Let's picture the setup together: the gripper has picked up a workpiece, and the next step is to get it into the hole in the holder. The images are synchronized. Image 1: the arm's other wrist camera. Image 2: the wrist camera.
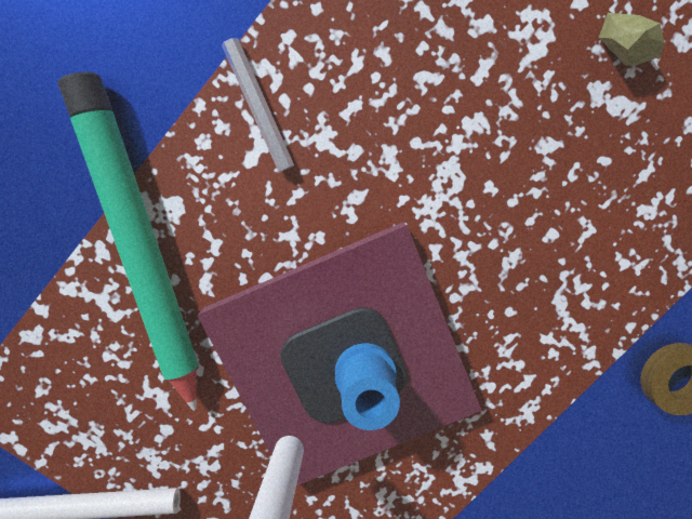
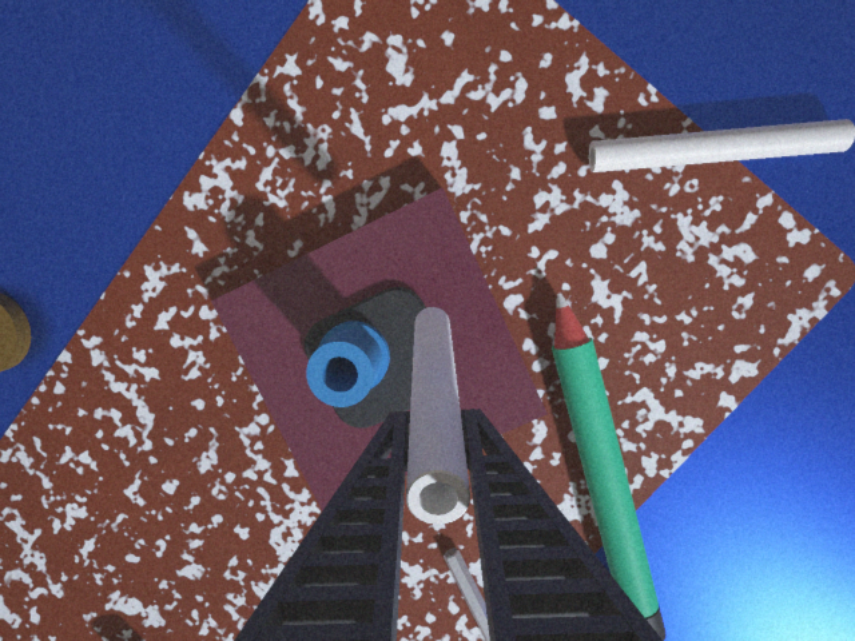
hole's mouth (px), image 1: x=370, y=404
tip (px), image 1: x=289, y=450
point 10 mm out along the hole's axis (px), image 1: x=373, y=419
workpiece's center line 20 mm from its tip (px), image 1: x=281, y=478
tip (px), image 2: x=432, y=323
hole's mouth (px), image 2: x=339, y=374
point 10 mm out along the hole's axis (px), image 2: x=332, y=383
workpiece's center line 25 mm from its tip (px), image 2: x=433, y=357
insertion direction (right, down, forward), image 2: [0.05, -0.16, 0.99]
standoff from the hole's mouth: 3 mm
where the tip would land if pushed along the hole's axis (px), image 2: x=432, y=321
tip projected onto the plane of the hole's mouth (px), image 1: x=289, y=444

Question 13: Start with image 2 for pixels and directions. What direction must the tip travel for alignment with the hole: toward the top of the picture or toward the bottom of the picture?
down

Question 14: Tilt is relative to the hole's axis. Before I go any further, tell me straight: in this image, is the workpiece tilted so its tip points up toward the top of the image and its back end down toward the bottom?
Yes

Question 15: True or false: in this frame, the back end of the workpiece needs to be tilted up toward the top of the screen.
True

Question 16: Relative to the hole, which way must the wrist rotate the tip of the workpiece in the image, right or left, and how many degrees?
Right, 3 degrees
